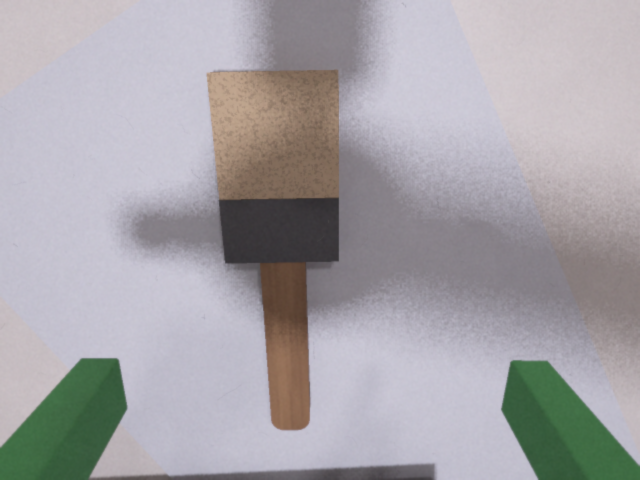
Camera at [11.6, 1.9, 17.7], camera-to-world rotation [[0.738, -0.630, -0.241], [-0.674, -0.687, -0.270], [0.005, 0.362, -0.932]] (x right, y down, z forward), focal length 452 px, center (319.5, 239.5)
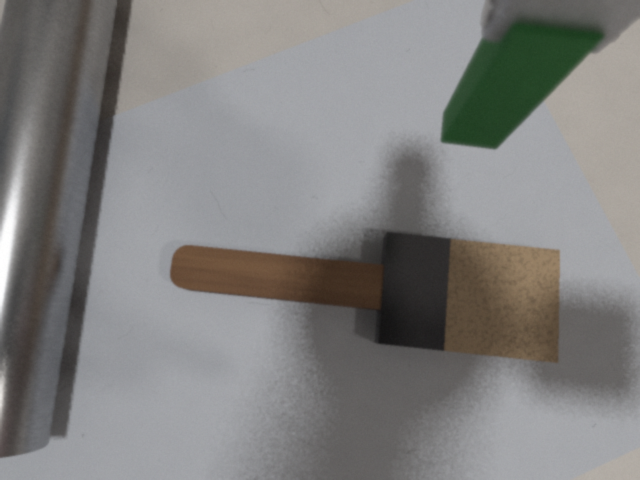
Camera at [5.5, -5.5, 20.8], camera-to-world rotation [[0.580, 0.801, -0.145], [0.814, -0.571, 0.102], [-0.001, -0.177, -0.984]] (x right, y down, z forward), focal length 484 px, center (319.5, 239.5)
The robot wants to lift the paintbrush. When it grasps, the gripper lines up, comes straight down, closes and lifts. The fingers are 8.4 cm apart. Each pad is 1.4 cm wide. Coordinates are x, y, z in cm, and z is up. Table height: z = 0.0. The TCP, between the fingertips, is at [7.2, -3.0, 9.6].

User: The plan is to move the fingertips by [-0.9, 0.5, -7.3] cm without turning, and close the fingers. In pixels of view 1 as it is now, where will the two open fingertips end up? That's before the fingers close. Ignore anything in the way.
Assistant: [175, 259] and [401, 261]

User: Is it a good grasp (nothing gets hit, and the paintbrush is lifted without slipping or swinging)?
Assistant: No.

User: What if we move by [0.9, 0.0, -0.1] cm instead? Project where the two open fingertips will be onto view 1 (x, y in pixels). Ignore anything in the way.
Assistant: [153, 356] and [539, 358]
